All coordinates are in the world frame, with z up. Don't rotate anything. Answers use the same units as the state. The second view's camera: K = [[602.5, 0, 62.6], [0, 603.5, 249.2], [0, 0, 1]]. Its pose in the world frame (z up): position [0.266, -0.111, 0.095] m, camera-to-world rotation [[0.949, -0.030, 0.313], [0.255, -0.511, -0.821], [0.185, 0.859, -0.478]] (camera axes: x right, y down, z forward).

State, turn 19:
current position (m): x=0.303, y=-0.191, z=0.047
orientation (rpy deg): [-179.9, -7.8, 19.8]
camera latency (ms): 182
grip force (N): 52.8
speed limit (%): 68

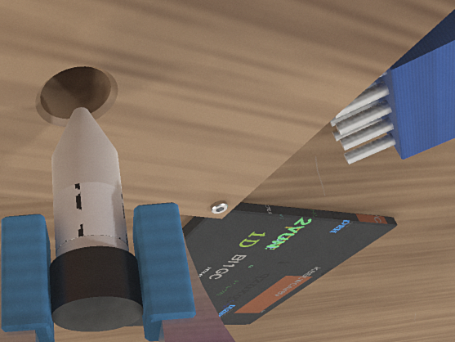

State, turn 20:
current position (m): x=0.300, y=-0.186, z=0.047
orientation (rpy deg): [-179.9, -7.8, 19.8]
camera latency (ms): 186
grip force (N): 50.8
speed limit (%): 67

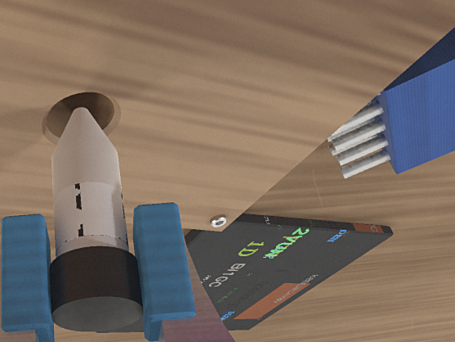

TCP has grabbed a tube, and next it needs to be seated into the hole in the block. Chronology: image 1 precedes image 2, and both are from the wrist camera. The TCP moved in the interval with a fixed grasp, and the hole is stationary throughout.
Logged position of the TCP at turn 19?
x=0.303, y=-0.191, z=0.047
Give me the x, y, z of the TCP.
x=0.300, y=-0.186, z=0.047
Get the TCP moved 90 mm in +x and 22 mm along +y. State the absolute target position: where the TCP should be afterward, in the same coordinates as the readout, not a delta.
x=0.390, y=-0.164, z=0.047
